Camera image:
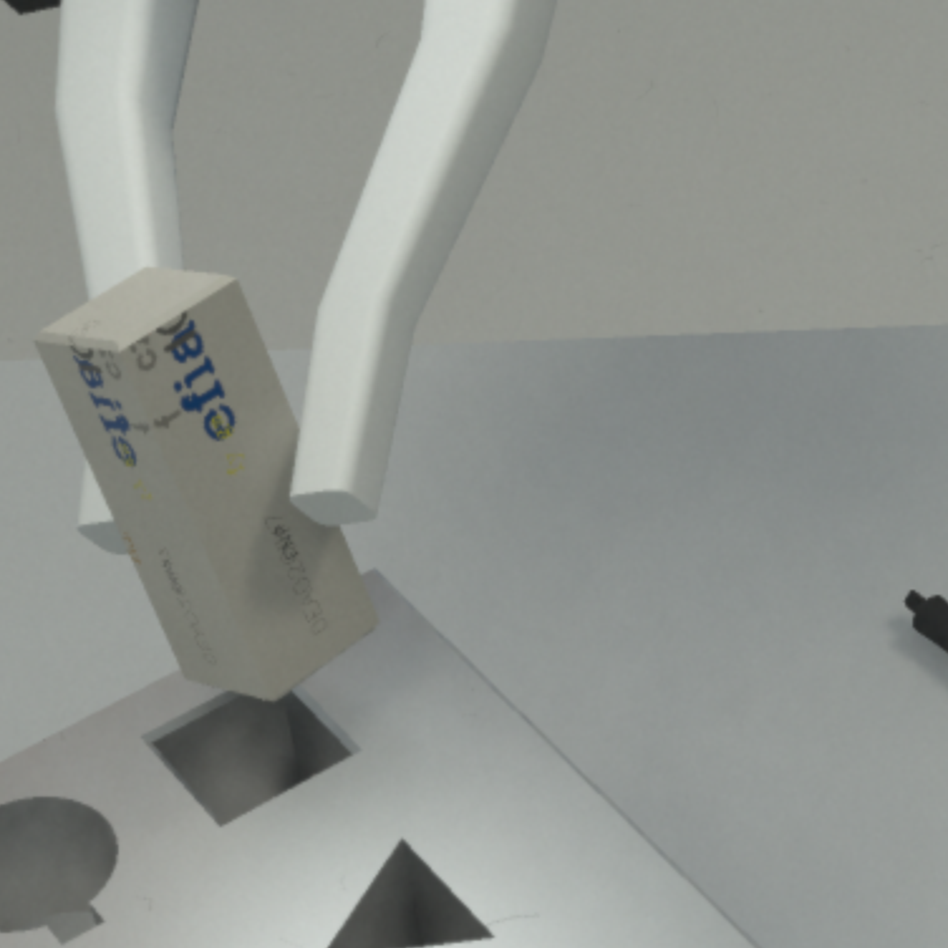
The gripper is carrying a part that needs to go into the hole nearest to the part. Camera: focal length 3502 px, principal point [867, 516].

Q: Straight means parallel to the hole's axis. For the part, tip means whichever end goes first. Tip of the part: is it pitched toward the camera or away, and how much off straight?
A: Toward, 18.3°

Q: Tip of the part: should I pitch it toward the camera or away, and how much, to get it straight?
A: Away, 18.3°

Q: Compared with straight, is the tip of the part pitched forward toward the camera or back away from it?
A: The tip is pitched forward toward the camera.

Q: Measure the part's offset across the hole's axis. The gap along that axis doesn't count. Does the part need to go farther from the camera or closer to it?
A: Closer to the camera, by 2.8 mm.

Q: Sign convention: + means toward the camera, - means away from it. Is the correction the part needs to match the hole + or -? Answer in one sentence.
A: The correction is +.

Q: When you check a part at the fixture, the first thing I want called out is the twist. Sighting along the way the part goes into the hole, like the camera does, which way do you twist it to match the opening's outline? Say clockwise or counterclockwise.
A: clockwise

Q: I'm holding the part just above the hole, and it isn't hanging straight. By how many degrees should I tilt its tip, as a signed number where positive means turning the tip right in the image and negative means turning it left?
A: -9.7°

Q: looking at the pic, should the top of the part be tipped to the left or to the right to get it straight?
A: right

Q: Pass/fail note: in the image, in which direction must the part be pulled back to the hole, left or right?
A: Left

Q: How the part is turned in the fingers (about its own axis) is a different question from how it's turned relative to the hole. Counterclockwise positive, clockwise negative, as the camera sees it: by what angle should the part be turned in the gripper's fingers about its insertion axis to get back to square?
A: 25.3°

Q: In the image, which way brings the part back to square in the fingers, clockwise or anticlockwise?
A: anticlockwise
